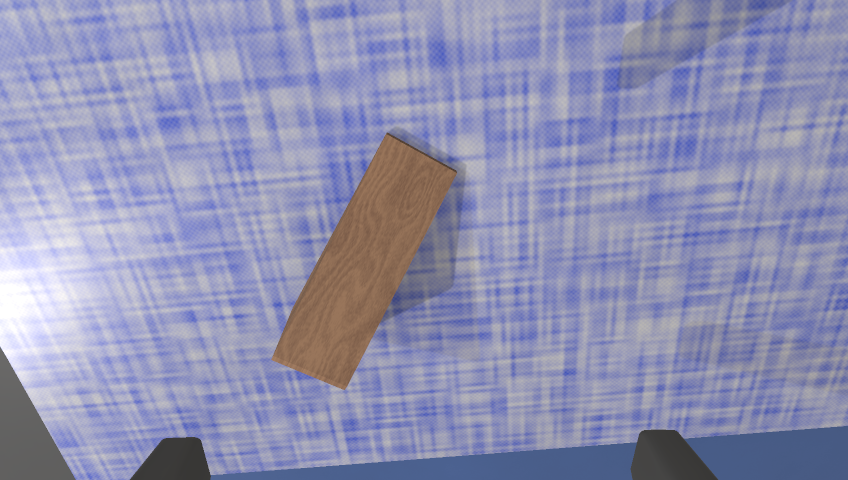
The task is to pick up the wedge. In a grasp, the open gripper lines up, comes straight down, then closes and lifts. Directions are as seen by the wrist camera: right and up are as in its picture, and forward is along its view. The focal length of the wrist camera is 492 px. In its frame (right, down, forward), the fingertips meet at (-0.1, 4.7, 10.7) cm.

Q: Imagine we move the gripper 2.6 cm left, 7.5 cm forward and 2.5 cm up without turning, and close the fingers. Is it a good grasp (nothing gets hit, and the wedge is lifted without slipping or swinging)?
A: Yes
